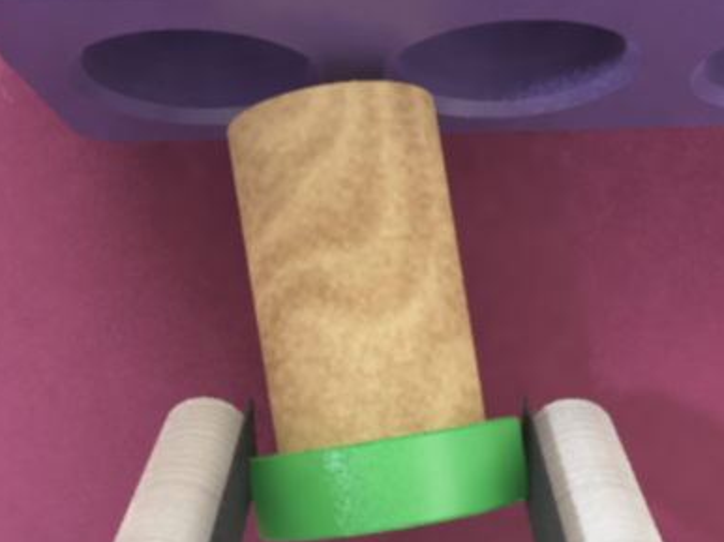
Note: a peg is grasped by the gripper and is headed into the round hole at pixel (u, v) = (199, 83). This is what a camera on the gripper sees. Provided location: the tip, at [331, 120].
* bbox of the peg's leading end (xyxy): [227, 81, 433, 152]
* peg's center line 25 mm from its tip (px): [357, 285]
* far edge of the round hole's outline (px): [206, 120]
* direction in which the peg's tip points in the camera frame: [-0.16, -0.99, 0.02]
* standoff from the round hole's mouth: 4.5 mm
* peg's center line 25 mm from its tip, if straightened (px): [334, 286]
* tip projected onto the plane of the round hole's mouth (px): [330, 90]
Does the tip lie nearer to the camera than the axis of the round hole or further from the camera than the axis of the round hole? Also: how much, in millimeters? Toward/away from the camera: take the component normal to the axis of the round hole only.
2.3 mm further
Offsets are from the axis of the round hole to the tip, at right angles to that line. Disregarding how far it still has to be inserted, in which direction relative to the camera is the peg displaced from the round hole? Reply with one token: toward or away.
away
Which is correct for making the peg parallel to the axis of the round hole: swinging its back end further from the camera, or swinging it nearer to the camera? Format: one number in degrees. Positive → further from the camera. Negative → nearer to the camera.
-0.7
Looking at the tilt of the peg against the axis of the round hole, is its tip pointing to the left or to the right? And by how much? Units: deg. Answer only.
7.9° left
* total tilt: 7.9°
